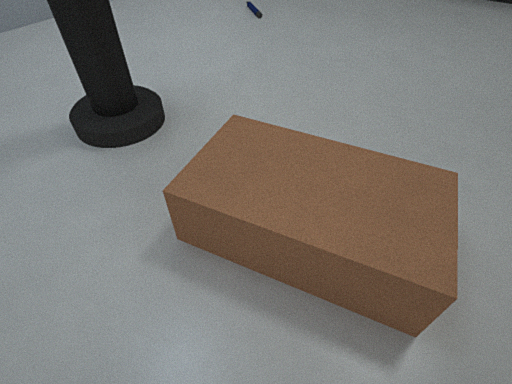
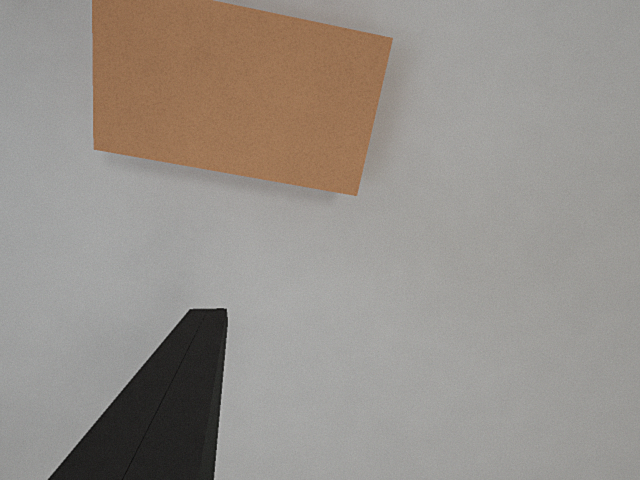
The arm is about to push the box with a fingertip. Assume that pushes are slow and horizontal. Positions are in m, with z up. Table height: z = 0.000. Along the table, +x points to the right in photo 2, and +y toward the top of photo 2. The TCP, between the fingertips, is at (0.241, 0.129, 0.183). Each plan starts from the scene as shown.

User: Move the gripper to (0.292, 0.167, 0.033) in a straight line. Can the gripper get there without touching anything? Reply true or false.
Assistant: false

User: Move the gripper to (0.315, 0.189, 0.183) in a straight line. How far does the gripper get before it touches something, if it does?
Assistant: All the way

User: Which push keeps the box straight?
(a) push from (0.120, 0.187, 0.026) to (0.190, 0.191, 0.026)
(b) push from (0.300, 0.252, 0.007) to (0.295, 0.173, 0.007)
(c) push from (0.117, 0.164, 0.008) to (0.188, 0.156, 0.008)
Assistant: (a)

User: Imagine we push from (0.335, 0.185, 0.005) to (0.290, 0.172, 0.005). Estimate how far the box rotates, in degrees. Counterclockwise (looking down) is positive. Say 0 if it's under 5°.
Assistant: -8

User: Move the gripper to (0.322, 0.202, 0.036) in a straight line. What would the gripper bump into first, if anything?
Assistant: The box

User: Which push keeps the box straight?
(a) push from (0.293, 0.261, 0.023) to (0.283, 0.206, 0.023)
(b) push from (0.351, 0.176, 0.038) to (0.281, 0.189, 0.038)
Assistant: (b)

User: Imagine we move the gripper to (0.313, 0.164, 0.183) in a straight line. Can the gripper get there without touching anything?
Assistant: Yes

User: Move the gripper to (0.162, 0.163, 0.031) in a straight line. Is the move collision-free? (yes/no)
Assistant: no
